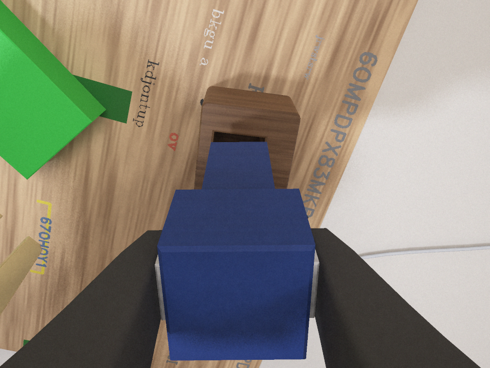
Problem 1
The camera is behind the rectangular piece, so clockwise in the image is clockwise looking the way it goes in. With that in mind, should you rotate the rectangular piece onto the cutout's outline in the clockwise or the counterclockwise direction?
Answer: Rotate it in the clockwise direction.
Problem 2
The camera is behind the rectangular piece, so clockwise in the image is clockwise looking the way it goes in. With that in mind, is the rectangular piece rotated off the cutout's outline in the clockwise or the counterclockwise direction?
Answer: It's rotated off in the counterclockwise direction.
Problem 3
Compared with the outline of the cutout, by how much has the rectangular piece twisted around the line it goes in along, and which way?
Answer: Anticlockwise, 7.9°.
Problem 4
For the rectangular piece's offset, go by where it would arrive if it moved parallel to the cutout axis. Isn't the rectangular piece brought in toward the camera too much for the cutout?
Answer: Yes
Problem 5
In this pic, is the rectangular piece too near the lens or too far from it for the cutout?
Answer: Too near
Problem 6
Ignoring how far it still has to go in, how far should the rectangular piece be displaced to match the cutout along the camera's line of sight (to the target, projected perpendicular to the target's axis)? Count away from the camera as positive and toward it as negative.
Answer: +2.9 mm
